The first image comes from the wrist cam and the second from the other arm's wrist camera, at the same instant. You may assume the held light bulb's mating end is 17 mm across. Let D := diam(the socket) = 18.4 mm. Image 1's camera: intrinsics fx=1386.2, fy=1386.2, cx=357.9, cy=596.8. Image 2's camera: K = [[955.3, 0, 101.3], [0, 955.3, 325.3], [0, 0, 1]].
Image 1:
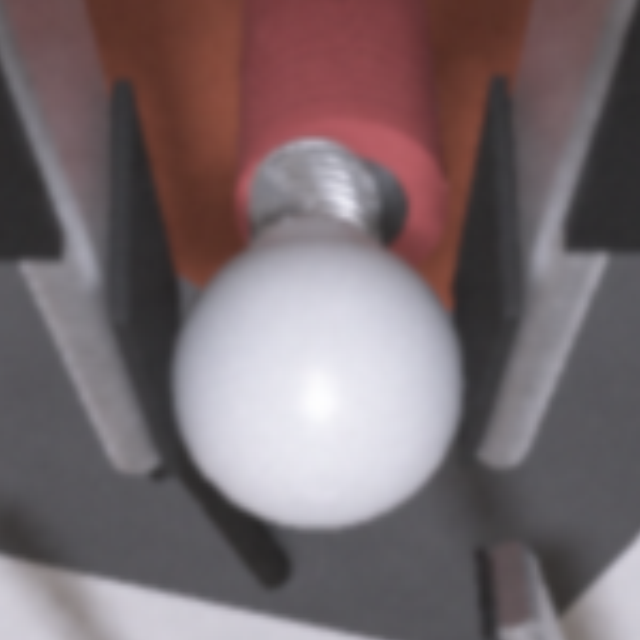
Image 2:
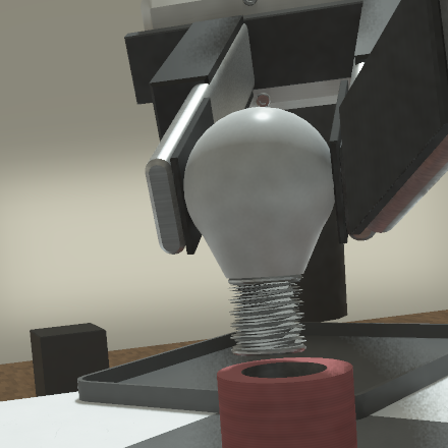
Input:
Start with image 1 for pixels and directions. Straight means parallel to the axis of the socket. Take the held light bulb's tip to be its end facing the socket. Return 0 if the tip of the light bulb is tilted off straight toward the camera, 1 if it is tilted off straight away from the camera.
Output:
1

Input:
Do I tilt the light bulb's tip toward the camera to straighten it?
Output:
Yes.

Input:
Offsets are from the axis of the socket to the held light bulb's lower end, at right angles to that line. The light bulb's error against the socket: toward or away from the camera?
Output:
Toward

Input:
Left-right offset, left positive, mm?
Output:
4 mm

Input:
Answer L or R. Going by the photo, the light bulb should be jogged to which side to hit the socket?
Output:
R

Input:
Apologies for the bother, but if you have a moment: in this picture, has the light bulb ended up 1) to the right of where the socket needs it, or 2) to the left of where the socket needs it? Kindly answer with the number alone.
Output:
2
